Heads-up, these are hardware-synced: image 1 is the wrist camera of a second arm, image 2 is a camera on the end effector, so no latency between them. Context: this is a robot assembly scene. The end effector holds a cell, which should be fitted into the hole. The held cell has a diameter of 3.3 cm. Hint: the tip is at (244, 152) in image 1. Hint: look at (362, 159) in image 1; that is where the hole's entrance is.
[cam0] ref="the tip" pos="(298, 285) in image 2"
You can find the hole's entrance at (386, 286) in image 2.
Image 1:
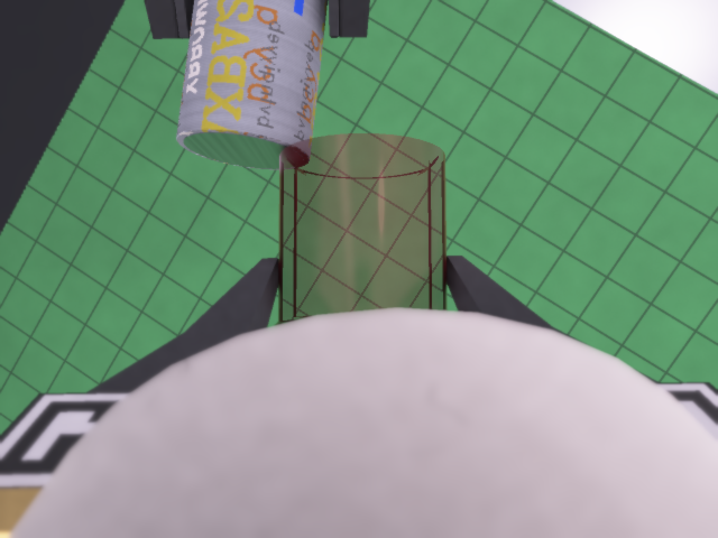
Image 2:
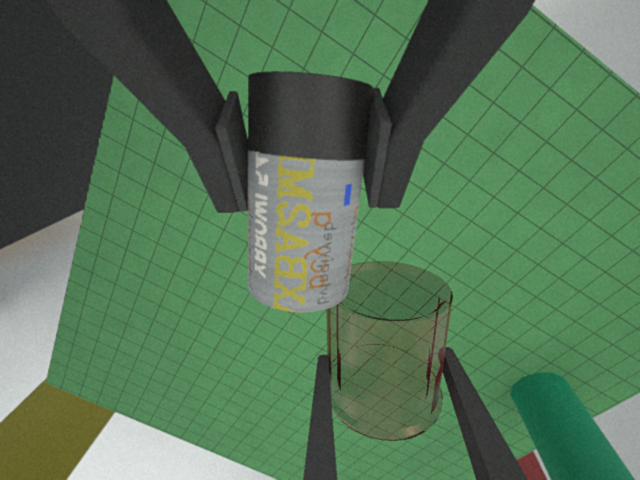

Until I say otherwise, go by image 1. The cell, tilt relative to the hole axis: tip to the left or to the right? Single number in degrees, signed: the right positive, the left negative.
-6
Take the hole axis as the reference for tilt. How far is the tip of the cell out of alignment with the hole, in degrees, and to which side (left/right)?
6 degrees, left
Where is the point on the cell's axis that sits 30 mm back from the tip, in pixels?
(258, 38)
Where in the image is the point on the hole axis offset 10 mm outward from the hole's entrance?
(362, 120)
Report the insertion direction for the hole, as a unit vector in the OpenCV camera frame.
[0.00, 1.00, -0.07]
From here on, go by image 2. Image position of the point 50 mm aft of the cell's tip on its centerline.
(308, 126)
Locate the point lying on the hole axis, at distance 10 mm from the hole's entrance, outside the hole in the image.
(388, 259)
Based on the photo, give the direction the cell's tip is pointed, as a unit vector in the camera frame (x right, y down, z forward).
[-0.08, 0.94, 0.34]
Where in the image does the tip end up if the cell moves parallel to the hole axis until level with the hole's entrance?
(298, 289)
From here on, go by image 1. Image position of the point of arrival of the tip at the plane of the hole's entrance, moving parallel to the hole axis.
(244, 159)
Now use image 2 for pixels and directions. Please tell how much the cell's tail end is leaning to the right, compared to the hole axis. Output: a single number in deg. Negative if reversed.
+6
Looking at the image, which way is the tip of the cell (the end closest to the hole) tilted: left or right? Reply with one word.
left
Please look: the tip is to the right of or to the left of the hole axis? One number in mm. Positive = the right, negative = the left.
-29.6
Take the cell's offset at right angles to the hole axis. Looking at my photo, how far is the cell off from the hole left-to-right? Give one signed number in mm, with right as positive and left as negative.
-29.6 mm
